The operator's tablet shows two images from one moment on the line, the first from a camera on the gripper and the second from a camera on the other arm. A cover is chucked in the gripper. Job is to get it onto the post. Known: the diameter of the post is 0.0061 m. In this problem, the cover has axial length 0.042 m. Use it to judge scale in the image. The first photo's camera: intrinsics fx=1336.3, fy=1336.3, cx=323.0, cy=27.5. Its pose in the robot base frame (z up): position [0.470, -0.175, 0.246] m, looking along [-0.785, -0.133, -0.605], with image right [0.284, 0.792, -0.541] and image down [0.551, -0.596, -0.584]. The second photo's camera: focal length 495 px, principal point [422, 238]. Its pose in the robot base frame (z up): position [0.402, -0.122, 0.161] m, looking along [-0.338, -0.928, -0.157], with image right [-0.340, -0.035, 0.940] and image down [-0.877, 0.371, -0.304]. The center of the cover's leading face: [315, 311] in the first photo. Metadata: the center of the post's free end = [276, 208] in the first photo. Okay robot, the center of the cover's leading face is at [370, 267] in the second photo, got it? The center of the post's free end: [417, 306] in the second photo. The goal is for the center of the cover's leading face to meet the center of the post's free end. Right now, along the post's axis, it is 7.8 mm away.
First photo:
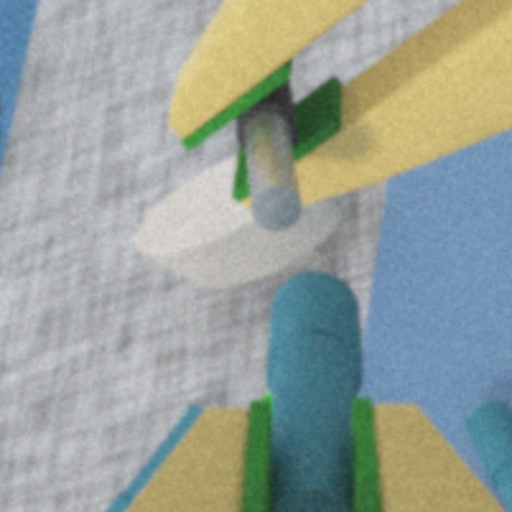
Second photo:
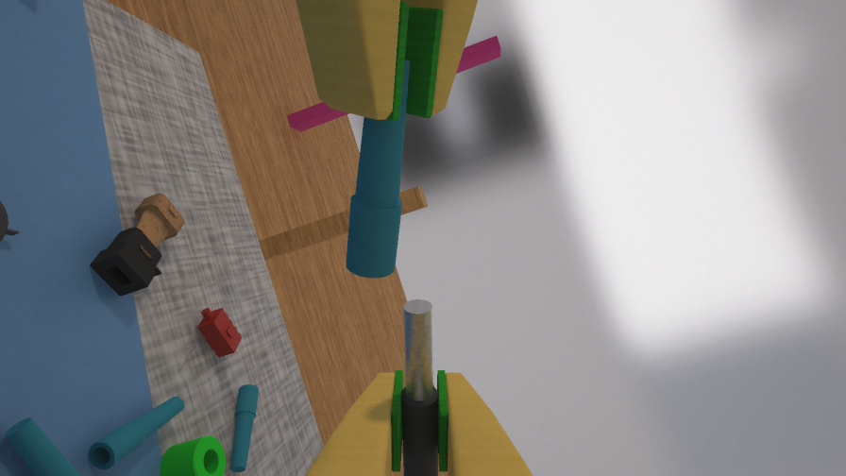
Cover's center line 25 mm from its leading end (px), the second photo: [381, 151]
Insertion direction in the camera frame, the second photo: [0.01, 0.93, 0.37]
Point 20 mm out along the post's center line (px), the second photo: [416, 217]
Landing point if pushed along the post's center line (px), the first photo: [310, 277]
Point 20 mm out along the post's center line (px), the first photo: [287, 294]
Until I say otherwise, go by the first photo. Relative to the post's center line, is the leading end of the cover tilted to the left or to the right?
Right
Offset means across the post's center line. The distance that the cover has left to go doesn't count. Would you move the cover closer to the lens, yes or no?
Yes
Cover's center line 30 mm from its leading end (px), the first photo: [313, 449]
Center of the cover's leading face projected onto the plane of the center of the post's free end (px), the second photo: [372, 300]
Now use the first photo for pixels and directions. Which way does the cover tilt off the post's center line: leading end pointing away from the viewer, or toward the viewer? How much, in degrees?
Away, 7 deg
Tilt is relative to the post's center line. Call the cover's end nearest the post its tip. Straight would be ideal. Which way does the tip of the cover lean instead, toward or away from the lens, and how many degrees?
Away from the lens, 7°
